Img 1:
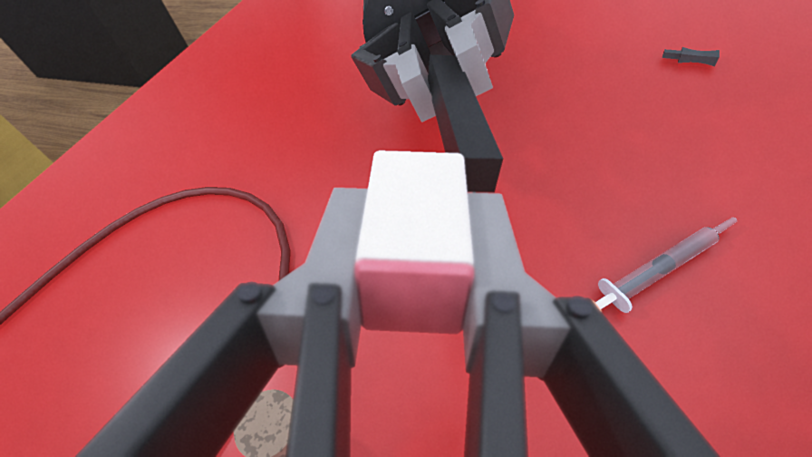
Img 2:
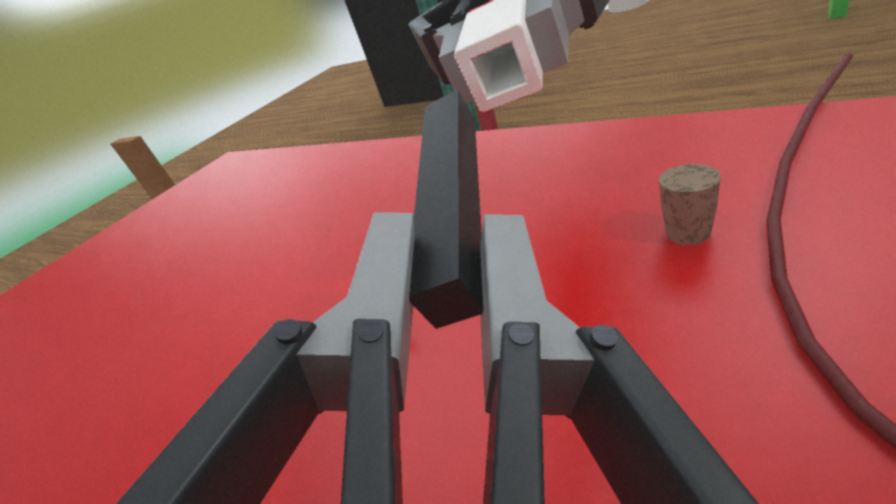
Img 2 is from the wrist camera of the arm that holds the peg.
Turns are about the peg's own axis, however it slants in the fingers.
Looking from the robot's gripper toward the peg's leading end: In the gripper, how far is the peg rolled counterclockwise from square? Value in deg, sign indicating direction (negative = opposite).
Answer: +30

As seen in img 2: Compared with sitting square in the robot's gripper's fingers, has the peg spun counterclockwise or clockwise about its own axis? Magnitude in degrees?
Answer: 30 deg counterclockwise

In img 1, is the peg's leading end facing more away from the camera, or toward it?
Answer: toward
